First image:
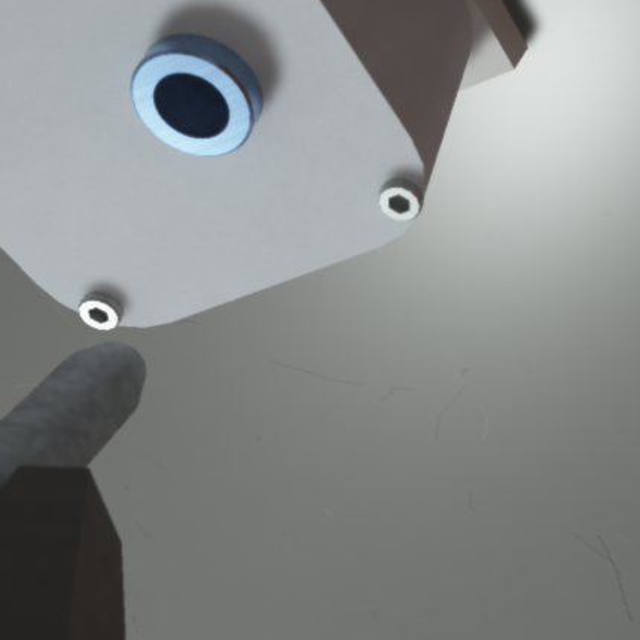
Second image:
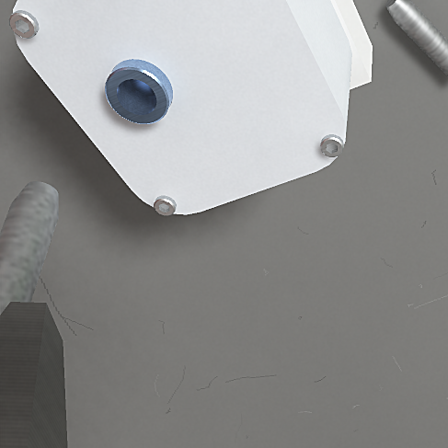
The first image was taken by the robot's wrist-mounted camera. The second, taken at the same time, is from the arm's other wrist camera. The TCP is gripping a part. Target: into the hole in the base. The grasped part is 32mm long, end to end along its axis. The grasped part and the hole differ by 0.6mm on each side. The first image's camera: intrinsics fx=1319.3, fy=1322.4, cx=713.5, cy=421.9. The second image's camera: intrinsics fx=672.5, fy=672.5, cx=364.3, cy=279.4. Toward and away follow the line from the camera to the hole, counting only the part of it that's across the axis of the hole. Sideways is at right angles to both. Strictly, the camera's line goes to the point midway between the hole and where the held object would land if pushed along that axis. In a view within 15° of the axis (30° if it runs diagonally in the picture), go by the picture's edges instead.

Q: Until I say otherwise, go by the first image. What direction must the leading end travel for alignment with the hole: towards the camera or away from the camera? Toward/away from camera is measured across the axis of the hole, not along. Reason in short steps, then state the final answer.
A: The first image: leading end at (118, 366), hole at (191, 106)
The second image: leading end at (42, 190), hole at (136, 97)
Let g be the gap along the axis, d the offset away from the first image's camera, and s the offset to the right in the first image
s ≈ 6.0 mm
In the first image it looks 24.5 mm out along the axis: 0.6 g + 0.8 d - 0.02 s = 24.5
In the second image it looks 21.8 mm out along the axis: 0.56 g - 0.83 d - 0.01 s = 21.8
Solving: g = 40.1 mm, d = 0.7 mm
Answer: towards
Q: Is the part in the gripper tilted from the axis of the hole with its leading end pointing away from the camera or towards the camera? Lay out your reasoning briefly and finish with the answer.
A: Leading end at (118, 366)
10 mm back along its center line: (72, 414)
If it were straight, that would be at (79, 440)
The difference has a component of 17.5 px towards the camera
At about 7.43 px/mm, that's 17.5 / 7.43 = 2.4 mm
Its rear end leans asin(2.4 / 10) = 14° that way, so its leading end points away from the camera
Answer: away
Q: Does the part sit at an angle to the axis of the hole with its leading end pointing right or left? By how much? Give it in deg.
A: right, 9°
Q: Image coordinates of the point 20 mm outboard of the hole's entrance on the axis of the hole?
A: (131, 207)
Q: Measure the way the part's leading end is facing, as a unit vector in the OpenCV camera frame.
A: [0.00, -0.46, 0.89]
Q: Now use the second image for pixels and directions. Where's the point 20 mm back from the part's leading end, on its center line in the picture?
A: (6, 293)
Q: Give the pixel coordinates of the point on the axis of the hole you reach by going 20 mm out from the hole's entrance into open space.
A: (109, 147)
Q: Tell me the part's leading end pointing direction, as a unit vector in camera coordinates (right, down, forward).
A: [0.04, -0.87, 0.50]
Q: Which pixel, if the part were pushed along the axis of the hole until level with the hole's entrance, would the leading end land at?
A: (111, 79)
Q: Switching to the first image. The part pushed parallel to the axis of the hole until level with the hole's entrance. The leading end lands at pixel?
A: (239, 138)
